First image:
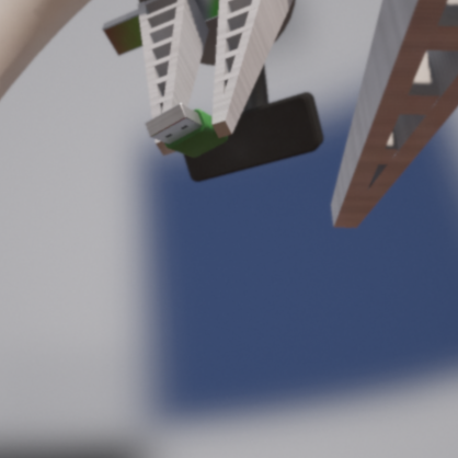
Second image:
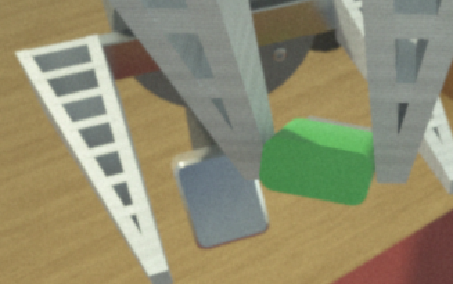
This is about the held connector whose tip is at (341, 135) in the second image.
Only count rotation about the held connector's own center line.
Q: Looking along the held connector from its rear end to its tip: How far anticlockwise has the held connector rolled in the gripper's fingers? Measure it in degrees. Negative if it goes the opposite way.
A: -10
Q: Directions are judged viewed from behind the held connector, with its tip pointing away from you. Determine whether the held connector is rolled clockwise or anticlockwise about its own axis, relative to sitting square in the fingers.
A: clockwise
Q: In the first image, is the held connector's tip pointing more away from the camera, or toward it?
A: toward
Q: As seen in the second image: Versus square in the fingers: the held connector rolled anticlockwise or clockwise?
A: clockwise
